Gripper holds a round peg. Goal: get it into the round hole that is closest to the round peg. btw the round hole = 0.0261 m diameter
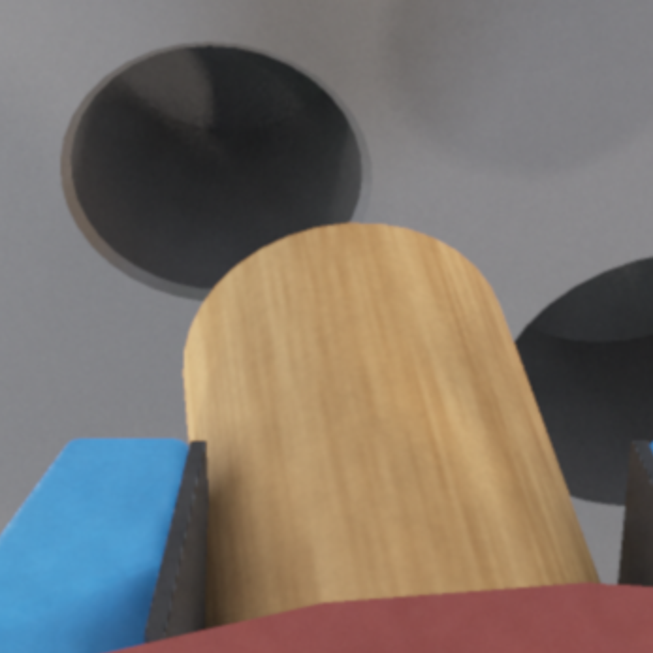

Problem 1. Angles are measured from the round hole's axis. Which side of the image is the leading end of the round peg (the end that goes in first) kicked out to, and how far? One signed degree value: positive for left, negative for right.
6°

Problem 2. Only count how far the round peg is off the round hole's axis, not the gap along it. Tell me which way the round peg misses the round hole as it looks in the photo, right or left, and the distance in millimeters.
Right, 11 millimeters

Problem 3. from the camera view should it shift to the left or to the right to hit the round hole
to the left

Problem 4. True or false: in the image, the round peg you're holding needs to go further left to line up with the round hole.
True

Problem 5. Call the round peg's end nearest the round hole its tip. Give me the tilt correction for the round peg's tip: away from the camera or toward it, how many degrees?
Toward the camera, 5°

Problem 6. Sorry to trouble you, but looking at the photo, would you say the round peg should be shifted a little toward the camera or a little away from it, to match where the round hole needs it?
toward

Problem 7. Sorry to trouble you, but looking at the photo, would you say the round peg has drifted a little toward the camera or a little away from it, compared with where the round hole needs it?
away

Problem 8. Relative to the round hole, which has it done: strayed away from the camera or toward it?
away
